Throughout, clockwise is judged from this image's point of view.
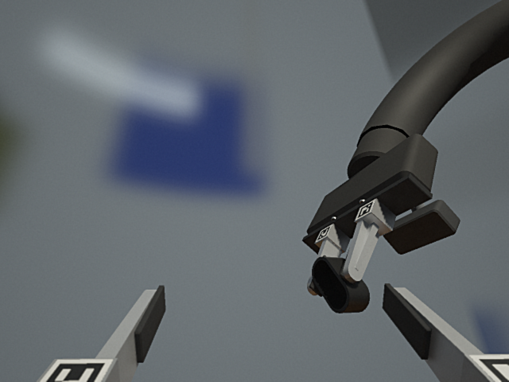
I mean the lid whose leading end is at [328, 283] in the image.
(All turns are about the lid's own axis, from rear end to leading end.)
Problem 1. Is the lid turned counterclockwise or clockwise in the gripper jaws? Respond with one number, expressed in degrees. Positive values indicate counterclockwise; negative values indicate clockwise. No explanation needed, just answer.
+30

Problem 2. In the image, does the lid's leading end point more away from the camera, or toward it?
toward
